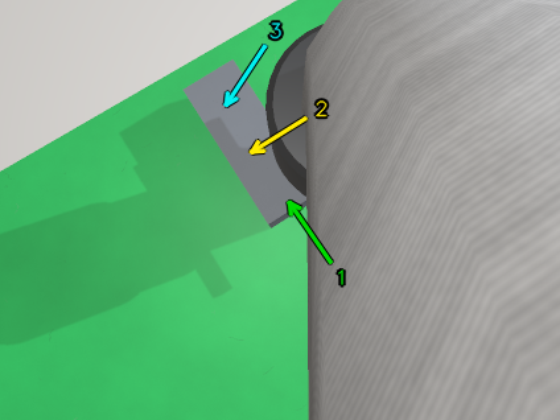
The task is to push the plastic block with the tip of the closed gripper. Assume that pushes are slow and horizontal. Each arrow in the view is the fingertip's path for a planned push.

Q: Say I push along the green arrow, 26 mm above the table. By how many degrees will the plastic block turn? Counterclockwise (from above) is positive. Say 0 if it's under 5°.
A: 0
